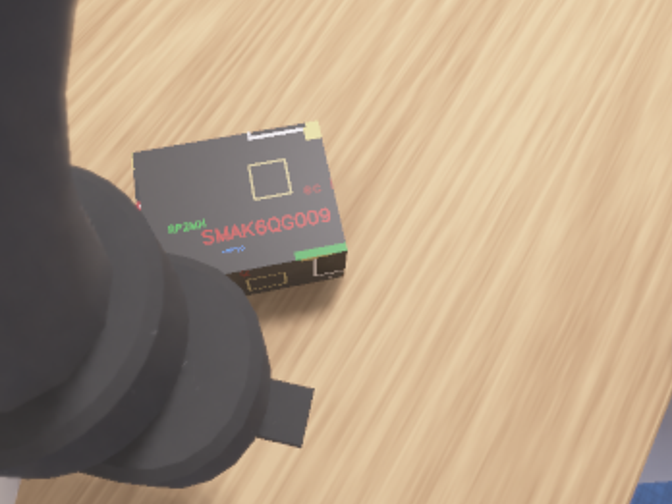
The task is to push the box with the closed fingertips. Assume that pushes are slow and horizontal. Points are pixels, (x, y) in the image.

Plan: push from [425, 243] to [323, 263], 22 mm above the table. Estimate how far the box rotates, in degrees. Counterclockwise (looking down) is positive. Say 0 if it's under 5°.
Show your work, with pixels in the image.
In the image, it goes mostly left.
The center of mass is at [240, 216].
The push's line passes below the center of mass.
Pushing left, below the center of mass, turns it clockwise.
Answer: -11
